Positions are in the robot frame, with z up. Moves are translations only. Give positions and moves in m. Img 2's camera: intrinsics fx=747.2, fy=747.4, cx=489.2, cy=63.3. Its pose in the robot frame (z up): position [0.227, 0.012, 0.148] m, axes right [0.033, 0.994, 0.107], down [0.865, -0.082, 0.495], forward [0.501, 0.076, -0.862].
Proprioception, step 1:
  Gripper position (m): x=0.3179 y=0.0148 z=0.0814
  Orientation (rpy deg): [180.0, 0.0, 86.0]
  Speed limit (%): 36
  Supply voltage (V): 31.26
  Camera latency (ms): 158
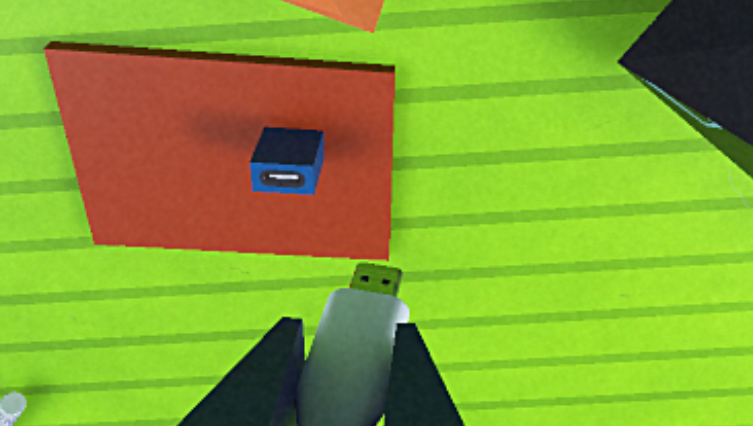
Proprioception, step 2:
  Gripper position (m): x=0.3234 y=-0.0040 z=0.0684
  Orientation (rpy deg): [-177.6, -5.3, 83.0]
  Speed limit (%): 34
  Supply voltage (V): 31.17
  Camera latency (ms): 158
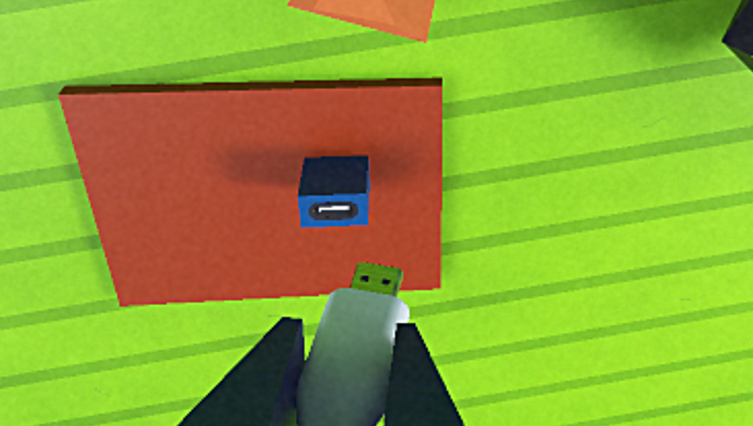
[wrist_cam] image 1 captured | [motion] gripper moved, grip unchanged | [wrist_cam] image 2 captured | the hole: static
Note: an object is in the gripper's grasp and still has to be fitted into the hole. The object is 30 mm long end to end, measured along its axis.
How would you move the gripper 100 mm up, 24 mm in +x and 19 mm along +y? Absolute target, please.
x=0.3474 y=0.0150 z=0.1684
